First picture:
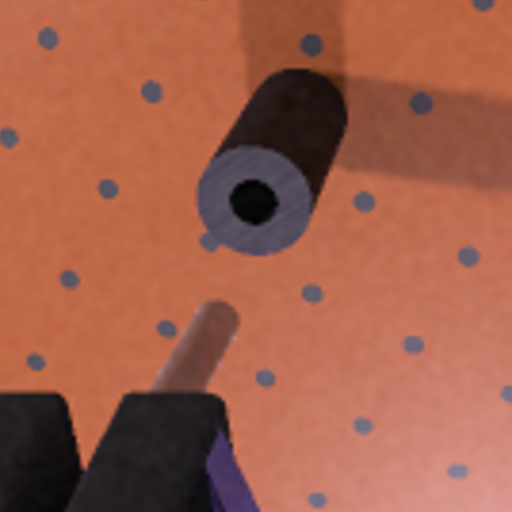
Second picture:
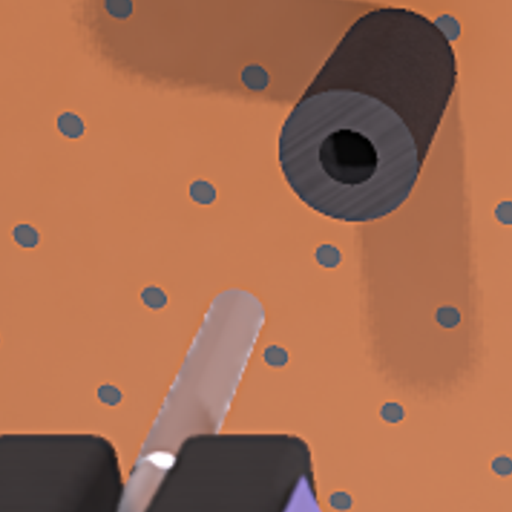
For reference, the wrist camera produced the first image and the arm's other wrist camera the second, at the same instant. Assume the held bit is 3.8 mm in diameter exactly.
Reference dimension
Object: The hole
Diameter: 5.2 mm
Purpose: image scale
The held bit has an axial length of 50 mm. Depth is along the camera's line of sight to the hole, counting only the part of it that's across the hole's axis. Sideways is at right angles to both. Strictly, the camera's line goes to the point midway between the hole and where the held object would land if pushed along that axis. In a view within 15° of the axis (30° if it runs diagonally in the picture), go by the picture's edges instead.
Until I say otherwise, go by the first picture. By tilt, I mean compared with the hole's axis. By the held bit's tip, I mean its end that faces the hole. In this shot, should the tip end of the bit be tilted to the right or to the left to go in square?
It should be tilted to the left.

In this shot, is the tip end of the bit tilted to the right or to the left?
It's tilted to the right.

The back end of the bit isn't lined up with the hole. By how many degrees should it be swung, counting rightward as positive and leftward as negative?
+3°

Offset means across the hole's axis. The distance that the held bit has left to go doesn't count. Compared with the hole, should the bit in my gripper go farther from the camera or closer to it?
It should go farther from the camera.

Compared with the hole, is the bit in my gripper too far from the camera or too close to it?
It's too close to the camera.

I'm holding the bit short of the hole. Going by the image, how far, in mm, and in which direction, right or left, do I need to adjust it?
1.7 mm, left

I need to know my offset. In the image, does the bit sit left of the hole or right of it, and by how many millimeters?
Right of it, 1.7 mm
